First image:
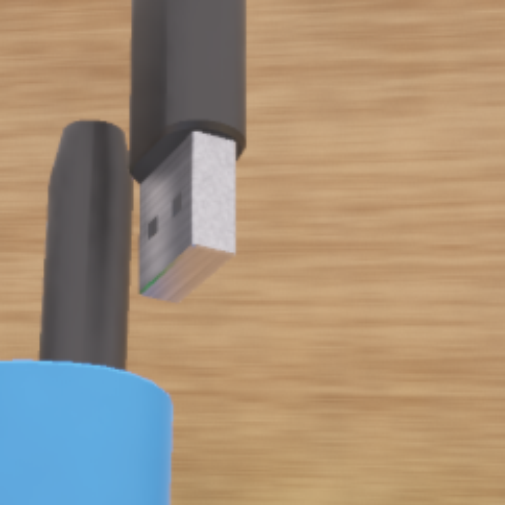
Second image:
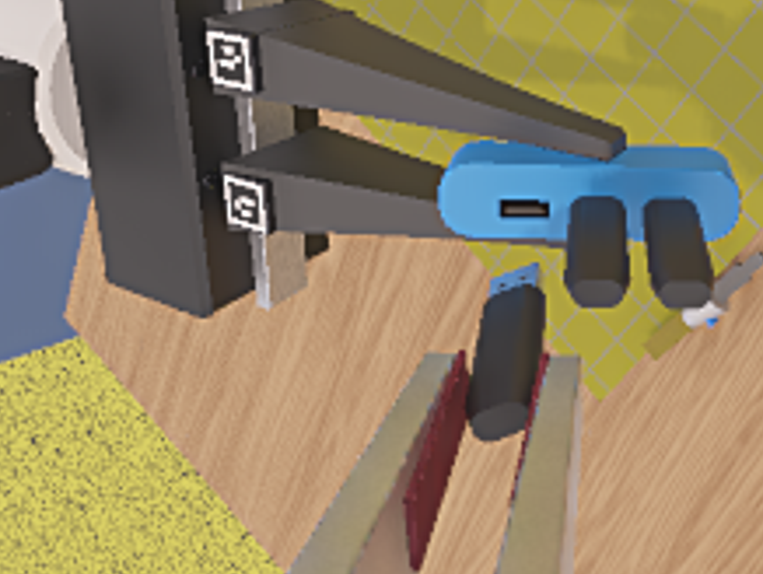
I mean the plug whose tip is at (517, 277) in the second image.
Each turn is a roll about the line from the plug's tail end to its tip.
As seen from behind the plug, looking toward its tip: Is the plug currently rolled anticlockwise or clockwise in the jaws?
anticlockwise
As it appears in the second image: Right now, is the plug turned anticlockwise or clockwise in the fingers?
anticlockwise
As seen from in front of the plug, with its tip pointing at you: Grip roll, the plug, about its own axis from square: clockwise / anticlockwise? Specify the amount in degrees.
clockwise, 20.9°
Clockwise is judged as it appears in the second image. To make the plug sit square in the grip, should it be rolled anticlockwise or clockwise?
clockwise
